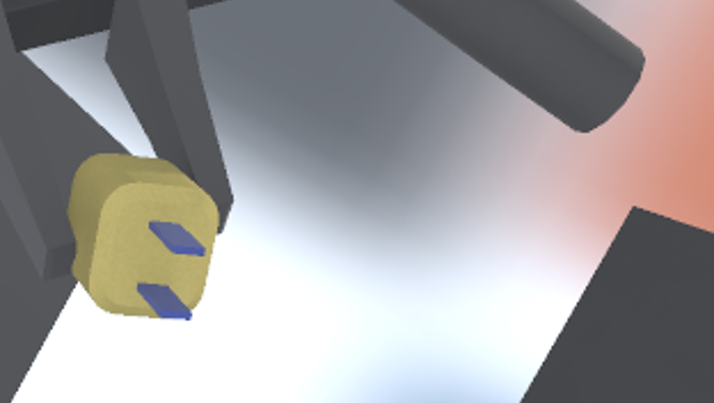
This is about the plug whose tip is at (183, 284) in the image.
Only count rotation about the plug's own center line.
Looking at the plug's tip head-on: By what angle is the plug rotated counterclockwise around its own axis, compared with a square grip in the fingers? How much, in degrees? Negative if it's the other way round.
-19

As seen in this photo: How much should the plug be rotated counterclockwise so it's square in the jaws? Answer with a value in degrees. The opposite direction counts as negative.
19

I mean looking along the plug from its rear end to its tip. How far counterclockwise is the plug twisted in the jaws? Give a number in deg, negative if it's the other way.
19
